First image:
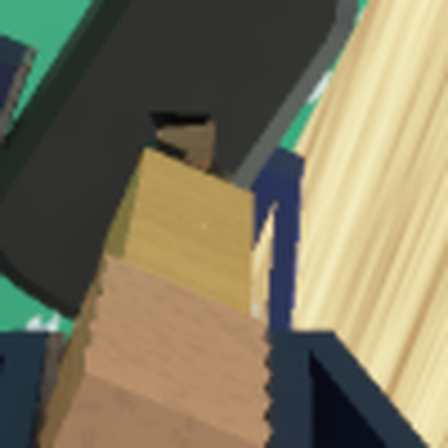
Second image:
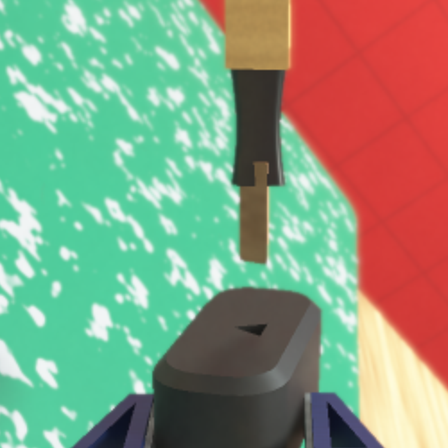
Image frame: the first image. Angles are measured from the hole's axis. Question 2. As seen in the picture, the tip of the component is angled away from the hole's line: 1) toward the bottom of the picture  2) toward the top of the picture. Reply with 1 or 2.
1

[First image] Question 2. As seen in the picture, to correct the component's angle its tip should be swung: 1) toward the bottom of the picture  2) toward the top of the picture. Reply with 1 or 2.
2

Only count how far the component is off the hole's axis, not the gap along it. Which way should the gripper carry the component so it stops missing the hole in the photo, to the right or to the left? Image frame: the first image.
It should carry it to the left.

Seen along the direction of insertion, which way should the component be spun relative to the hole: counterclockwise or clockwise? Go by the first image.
It should be spun clockwise.

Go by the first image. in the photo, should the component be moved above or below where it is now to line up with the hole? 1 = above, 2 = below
2

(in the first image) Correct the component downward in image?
Yes
